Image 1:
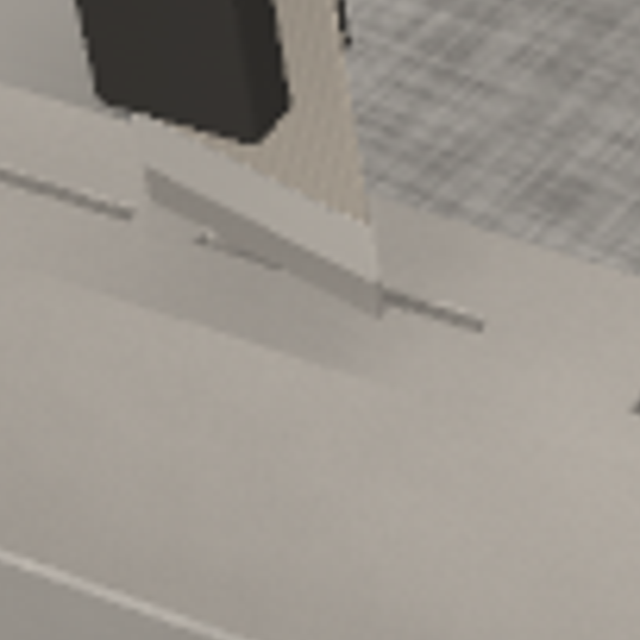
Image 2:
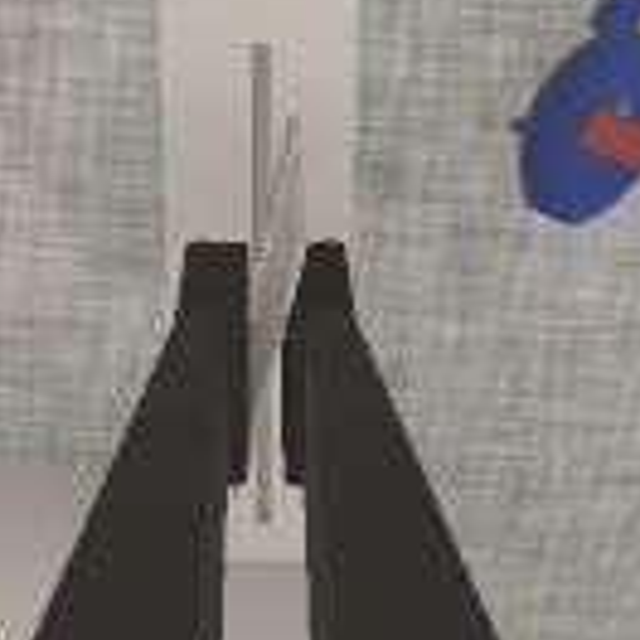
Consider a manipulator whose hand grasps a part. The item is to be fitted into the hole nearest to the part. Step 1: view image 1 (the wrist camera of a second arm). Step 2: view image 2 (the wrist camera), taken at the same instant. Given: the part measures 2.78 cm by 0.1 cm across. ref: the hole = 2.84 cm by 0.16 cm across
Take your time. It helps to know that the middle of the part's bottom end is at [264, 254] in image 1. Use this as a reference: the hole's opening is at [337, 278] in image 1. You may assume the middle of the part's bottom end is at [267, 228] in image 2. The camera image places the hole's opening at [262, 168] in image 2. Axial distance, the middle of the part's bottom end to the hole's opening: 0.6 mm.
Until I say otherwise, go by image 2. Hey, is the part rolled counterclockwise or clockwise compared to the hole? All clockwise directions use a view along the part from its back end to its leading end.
Clockwise

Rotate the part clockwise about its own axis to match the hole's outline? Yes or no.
No

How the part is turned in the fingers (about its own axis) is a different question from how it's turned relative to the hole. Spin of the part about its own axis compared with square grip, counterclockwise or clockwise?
Clockwise

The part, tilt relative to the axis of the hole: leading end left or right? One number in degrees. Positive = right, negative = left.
-1

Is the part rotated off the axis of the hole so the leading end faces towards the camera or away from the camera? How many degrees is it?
Towards, 1°

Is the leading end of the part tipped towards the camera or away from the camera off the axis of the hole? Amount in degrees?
Towards, 1°

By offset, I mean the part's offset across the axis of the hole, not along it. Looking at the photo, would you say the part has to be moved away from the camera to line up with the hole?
No

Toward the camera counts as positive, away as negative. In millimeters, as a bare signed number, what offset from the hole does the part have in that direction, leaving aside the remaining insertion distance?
-7.0
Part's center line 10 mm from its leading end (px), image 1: [247, 163]
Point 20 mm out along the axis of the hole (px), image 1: [312, 89]
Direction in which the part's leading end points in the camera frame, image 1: [0.07, 0.70, 0.72]
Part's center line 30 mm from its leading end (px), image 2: [267, 362]
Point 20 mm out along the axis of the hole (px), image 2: [259, 239]
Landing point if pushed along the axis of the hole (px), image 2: [267, 225]
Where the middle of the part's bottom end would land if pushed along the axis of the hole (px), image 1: [265, 260]

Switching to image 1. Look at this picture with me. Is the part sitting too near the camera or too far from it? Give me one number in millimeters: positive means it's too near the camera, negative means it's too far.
-3.8 mm

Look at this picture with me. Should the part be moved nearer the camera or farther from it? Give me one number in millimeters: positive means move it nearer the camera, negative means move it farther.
+3.8 mm
